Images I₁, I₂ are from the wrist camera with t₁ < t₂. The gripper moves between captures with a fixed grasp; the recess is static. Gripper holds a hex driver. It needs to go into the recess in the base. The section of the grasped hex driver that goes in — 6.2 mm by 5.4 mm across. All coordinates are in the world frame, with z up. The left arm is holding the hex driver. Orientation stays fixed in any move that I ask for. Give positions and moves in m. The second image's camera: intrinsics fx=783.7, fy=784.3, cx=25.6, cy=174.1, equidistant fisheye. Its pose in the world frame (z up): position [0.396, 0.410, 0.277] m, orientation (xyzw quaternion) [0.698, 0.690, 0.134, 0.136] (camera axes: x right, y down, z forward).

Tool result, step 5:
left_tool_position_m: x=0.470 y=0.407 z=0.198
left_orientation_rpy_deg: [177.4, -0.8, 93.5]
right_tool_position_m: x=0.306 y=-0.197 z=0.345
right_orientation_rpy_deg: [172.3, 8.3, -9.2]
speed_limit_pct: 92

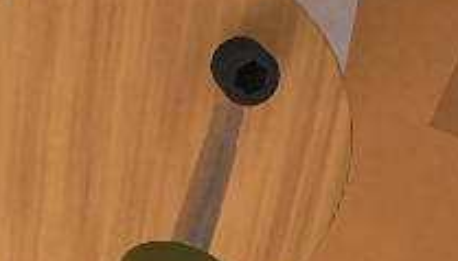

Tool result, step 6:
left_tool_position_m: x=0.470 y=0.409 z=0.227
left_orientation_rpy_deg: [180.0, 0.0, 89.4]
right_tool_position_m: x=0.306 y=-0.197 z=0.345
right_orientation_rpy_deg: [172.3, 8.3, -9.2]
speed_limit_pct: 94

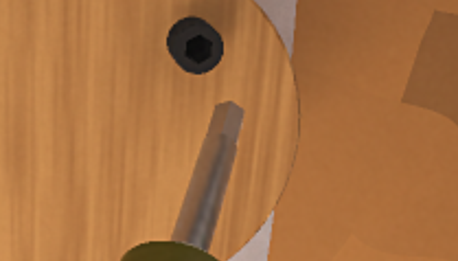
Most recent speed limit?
94%

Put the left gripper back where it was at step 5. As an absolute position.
x=0.470 y=0.407 z=0.198

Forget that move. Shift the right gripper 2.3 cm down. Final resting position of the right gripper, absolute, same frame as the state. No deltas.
x=0.306 y=-0.197 z=0.322

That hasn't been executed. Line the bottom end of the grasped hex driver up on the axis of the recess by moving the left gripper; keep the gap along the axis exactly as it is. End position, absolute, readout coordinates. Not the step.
x=0.467 y=0.411 z=0.227
